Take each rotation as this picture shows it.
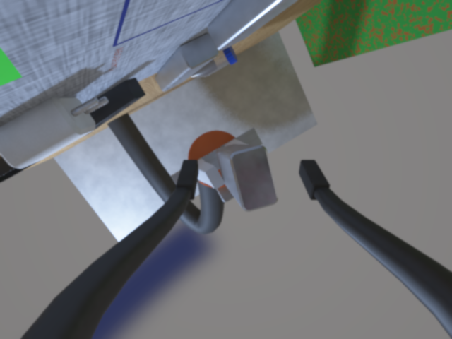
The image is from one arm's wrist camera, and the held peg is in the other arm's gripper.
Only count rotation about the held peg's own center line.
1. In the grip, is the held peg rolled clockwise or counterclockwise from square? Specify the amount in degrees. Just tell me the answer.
15 degrees clockwise
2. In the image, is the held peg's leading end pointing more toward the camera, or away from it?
Toward
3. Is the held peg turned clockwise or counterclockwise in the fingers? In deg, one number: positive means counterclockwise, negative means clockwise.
-15
